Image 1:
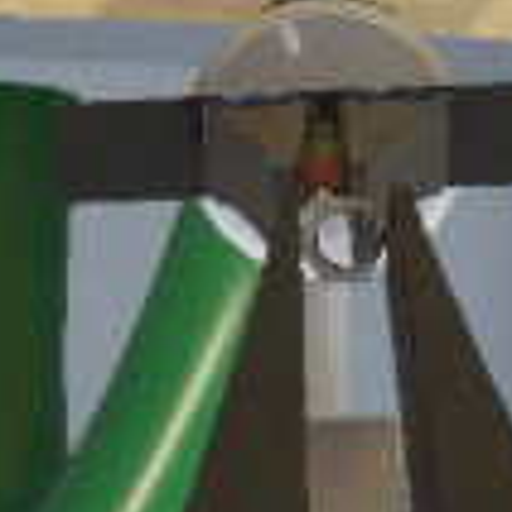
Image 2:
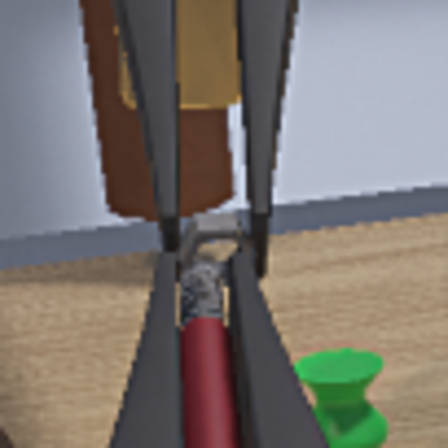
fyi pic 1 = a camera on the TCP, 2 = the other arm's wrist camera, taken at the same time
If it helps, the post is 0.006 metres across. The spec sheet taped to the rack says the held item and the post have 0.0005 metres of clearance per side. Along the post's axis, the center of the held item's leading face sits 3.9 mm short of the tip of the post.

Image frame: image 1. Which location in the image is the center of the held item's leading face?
(345, 237)

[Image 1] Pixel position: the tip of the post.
(323, 221)

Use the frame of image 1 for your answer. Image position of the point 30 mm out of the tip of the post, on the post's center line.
(322, 265)

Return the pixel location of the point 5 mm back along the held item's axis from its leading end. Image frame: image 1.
(342, 244)

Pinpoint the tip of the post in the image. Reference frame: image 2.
(200, 283)

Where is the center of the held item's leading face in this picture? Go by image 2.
(218, 260)

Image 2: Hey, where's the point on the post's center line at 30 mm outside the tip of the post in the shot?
(192, 185)

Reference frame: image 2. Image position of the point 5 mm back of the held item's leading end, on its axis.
(213, 242)

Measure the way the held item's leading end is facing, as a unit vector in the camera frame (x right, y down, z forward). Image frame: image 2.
[0.08, 0.51, -0.86]

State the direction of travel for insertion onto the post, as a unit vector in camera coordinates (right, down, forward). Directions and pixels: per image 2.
[-0.01, 0.50, -0.86]

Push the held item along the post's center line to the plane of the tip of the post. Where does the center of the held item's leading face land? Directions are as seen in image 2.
(220, 274)

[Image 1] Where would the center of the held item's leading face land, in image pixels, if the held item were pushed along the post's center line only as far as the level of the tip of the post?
(345, 232)

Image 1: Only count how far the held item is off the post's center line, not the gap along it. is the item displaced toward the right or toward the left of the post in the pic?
toward the right

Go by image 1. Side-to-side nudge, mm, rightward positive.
-2.7 mm
